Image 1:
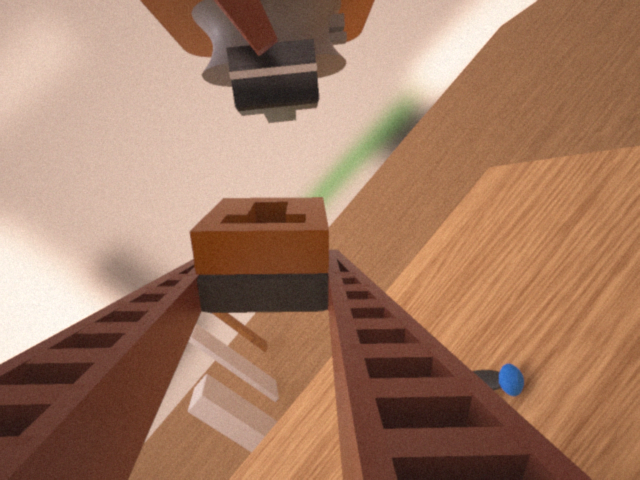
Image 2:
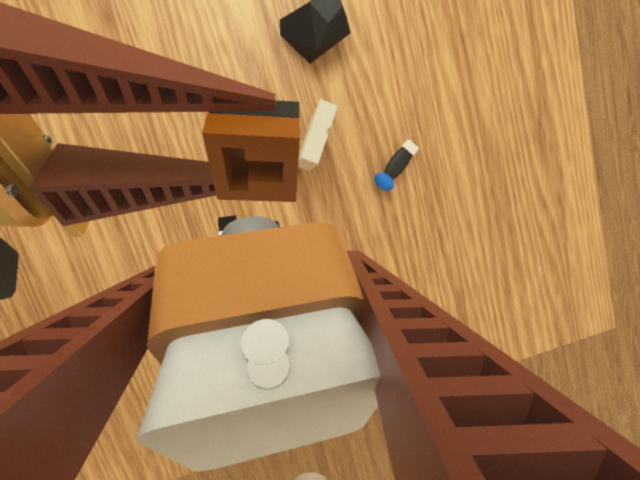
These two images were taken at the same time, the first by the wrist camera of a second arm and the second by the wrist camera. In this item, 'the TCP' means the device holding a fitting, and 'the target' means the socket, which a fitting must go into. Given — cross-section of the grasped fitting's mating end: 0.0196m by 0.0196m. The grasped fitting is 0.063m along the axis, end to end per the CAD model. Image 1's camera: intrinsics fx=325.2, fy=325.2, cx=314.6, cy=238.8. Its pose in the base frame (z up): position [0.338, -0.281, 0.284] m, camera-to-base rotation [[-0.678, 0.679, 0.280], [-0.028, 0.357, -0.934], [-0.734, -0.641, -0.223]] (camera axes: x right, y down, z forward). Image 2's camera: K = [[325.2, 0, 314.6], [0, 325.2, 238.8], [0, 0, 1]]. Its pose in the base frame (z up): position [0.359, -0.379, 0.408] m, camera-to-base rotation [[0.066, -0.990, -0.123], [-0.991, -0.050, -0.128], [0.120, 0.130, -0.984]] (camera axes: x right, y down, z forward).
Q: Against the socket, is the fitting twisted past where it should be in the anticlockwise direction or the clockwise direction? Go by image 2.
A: anticlockwise
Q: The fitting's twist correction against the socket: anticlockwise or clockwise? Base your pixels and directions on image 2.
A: The twist correction is clockwise.
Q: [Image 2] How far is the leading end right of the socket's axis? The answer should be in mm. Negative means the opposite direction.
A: 1.1
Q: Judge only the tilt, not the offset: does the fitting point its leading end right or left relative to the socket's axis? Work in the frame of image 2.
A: Left
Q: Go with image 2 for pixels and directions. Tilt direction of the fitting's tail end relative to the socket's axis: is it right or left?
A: Right
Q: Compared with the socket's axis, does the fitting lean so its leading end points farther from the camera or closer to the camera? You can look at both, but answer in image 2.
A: Farther
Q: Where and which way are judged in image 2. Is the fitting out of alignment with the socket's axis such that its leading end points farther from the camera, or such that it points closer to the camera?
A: Farther
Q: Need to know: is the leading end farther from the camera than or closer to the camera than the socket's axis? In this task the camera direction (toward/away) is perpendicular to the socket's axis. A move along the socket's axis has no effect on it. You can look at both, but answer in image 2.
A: Farther
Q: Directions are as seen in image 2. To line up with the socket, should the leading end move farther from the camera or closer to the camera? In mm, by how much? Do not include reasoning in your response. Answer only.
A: 4.6 mm closer
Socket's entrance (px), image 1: (267, 211)
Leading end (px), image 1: (280, 115)
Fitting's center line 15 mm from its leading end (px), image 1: (272, 53)
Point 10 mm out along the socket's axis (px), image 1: (265, 176)
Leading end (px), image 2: (251, 232)
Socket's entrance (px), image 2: (254, 171)
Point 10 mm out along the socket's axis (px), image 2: (252, 190)
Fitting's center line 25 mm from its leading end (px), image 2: (259, 292)
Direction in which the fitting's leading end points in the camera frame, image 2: [-0.23, -0.74, 0.63]
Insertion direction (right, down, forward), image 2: [-0.03, -0.81, 0.58]
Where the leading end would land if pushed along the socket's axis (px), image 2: (256, 180)
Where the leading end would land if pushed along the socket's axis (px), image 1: (284, 210)
